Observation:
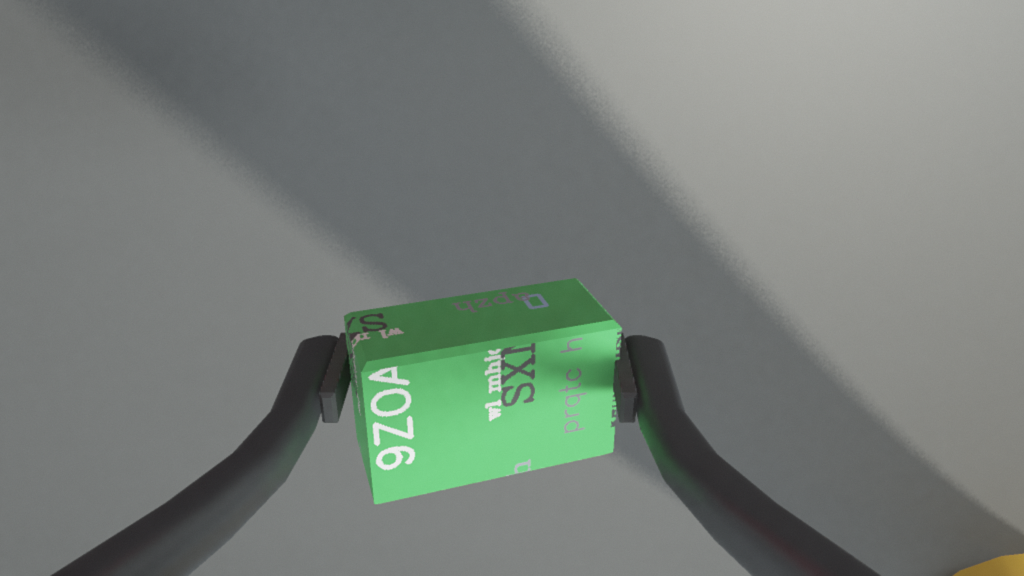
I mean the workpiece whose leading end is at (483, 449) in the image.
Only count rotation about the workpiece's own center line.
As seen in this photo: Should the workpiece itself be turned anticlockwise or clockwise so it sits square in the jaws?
clockwise
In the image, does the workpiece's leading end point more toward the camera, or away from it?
away
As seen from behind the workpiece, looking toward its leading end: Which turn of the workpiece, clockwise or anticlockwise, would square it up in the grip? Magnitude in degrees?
clockwise, 18°
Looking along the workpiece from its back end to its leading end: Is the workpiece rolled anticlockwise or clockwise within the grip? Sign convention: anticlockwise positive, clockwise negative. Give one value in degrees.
18
